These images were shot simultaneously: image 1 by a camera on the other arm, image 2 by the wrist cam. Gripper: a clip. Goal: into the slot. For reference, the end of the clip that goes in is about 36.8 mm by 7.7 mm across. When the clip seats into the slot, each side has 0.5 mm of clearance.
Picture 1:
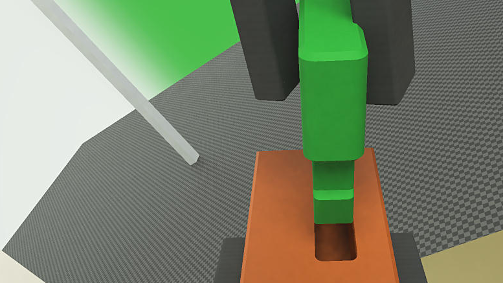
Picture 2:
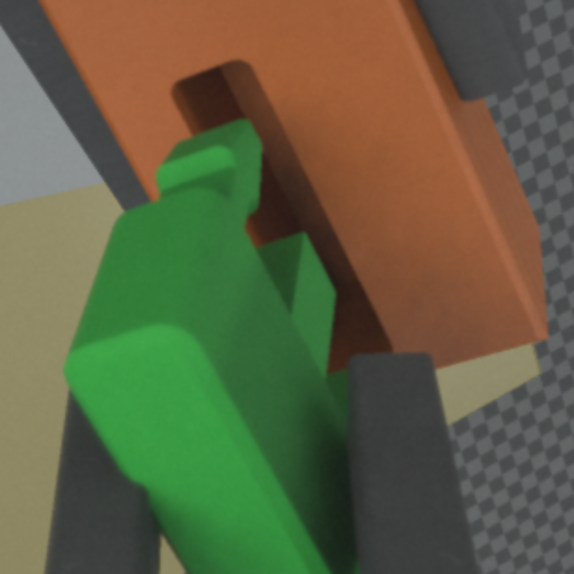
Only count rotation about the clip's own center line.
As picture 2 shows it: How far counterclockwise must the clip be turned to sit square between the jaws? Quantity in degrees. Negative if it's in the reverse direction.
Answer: -23

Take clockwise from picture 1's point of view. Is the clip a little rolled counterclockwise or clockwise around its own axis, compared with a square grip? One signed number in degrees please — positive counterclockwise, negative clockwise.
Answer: 23
